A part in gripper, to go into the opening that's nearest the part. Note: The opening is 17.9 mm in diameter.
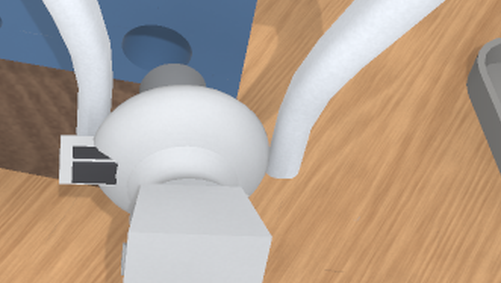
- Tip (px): [172, 87]
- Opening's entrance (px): [156, 49]
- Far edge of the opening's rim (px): [152, 72]
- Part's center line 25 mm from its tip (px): [180, 161]
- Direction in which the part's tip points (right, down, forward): [0.01, -0.57, 0.82]
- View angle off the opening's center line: 48.6 deg
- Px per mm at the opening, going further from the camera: 2.6
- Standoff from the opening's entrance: 12 mm
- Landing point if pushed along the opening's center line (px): [179, 52]
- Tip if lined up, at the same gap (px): [149, 84]
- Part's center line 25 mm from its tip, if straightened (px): [156, 171]
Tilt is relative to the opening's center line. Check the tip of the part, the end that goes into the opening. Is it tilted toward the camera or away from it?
Away from it
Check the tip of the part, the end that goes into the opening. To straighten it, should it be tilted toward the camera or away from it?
Toward the camera
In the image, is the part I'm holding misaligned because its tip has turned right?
No
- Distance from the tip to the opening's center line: 6 mm
